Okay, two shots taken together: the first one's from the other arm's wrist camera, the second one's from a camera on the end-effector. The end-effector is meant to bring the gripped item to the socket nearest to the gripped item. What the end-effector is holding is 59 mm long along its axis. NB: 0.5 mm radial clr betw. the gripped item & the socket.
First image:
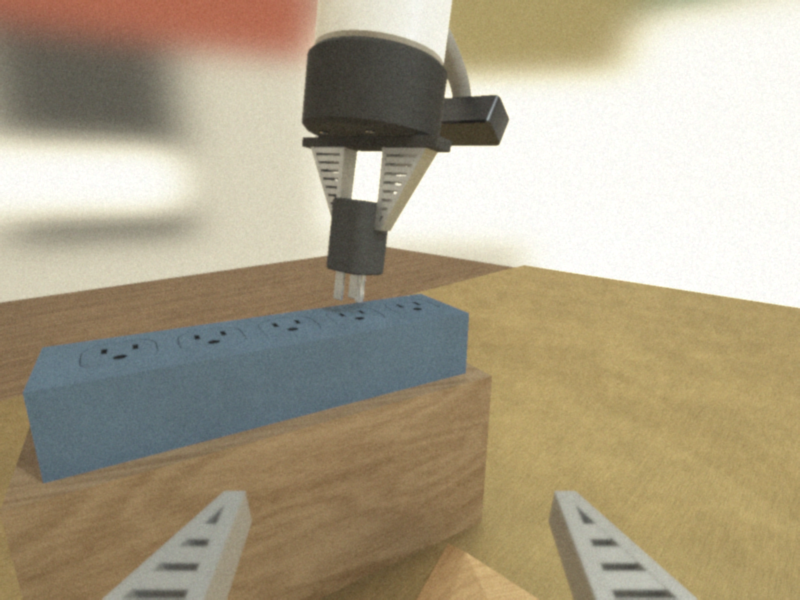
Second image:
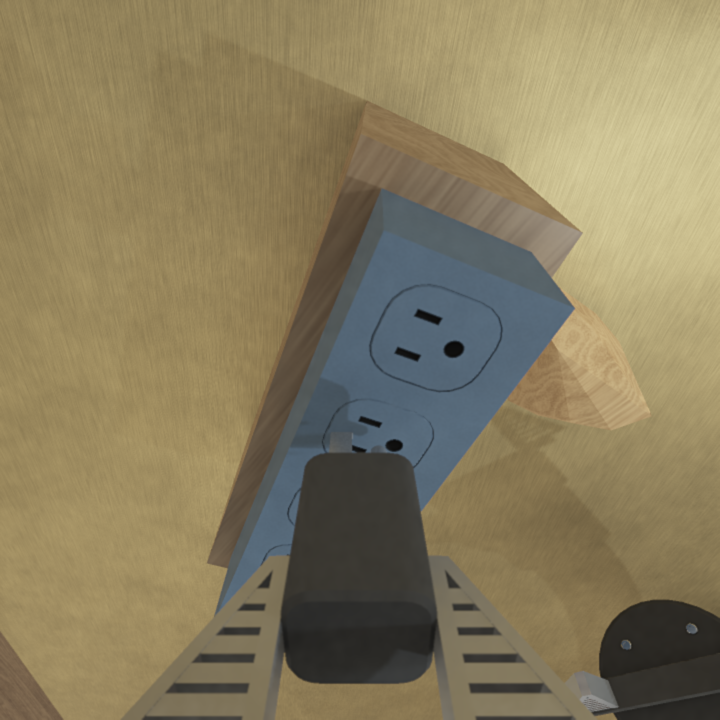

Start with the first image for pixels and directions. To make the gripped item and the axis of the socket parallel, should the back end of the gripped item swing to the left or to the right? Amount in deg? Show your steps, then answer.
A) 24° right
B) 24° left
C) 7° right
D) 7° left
Leading end at [351, 300]
50 mm back along its center line: [360, 216]
If it were straight, that would be at [350, 216]
The difference has a component of 10.7 px to the right
At about 1.74 px/mm, that's 10.7 / 1.74 = 6.1 mm
Its back end leans asin(6.1 / 50) = 7° that way, so its leading end points to the left
So: D

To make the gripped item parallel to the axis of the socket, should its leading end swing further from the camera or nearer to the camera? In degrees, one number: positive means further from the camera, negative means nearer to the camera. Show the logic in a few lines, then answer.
If it were straight, the gripped item would be seen about 75° from end-on
It's seen about 80° from end-on
Its back end leans 80 - 75 = 5° further from the camera, so its leading end points nearer to the camera
So: 5

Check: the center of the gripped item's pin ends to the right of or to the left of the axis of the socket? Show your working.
Leading end at [351, 300], socket at [355, 315]
Gap along the axis ≈ 7.7 mm
Pushed straight in, it lands at [351, 312]
Its miss has a component of 3.5 px to the left
Scale that way ≈ 1.68 px/mm
Offset = 3.5 / 1.68 = 2.1 mm
So: left

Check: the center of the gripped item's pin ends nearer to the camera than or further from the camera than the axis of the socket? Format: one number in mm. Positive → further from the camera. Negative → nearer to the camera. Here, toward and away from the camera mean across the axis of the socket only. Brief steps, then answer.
The first image: leading end at [351, 300], socket at [355, 315]
The second image: leading end at [358, 450], socket at [377, 440]
Let g be the gap along the axis, d the offset away from the first image's camera, and s the offset to the right in the first image
s ≈ -2.1 mm
In the first image it looks 9.1 mm out along the axis: 0.95 g + 0.3 d = 9.1
In the second image it looks 3.1 mm out along the axis: 0.7 g - 0.53 d - 0.48 s = 3.1
Solving: g = 7.6 mm, d = 6.1 mm
So: 6.1

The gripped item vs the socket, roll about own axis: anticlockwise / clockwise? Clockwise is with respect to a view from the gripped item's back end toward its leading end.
anticlockwise
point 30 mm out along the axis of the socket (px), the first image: [354, 265]
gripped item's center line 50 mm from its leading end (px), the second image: [358, 600]
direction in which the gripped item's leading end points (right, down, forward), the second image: [0.00, -0.44, 0.90]
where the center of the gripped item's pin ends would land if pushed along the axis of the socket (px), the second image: [359, 433]

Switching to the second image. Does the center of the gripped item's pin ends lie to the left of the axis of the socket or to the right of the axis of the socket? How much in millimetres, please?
left, 5.7 mm

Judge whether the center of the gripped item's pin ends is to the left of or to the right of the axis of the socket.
left
